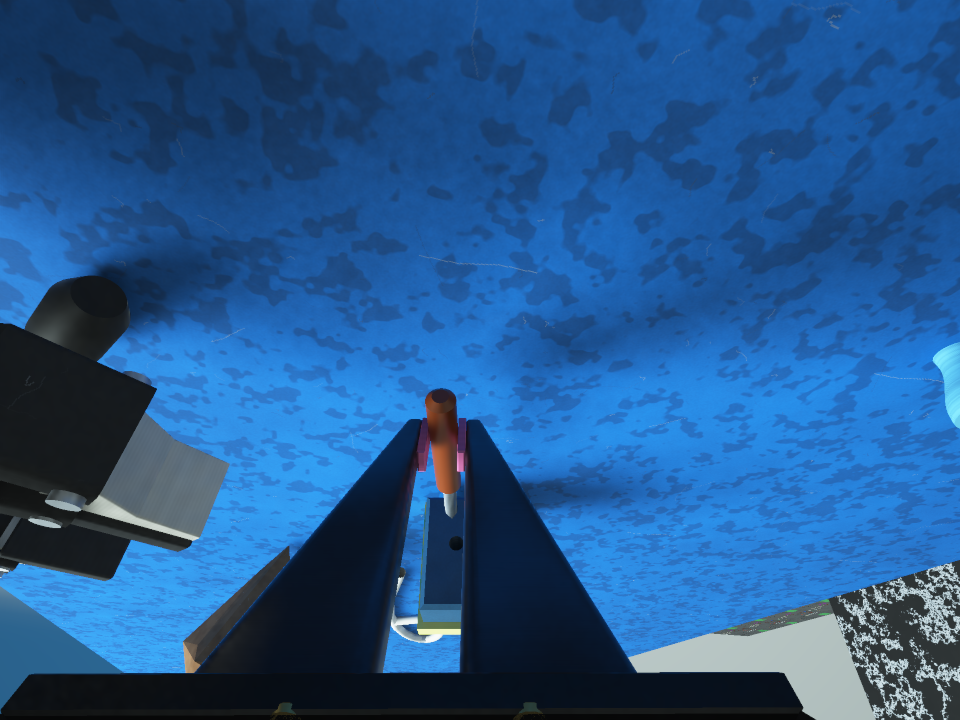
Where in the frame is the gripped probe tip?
(452, 517)
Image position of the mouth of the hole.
(456, 543)
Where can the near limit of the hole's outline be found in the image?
(456, 550)
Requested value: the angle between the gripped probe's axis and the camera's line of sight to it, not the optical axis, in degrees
24
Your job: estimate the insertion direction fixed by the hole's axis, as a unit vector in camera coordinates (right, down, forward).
[-0.02, 0.61, 0.79]
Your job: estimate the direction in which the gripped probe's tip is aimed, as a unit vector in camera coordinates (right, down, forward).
[0.00, 0.64, 0.77]
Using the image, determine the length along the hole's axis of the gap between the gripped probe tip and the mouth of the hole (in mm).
22.5
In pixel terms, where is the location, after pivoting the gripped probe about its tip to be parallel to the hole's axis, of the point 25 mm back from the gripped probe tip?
(450, 490)
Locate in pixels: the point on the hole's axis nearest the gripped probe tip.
(455, 523)
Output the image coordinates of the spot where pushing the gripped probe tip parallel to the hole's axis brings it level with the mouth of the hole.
(453, 537)
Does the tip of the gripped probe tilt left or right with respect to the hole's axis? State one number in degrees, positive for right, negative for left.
1
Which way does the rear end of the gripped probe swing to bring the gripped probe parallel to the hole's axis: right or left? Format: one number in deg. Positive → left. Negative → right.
-1
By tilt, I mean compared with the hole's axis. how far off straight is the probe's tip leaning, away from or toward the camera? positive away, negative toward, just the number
-2°
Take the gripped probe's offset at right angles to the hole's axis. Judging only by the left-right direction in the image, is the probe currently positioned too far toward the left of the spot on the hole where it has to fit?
Yes
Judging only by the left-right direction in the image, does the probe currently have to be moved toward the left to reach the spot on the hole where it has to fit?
No
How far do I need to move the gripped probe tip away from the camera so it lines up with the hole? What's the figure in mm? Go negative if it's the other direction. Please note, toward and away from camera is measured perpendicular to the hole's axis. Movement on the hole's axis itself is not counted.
-2.5
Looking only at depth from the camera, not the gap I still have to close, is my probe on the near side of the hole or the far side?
It's on the far side.
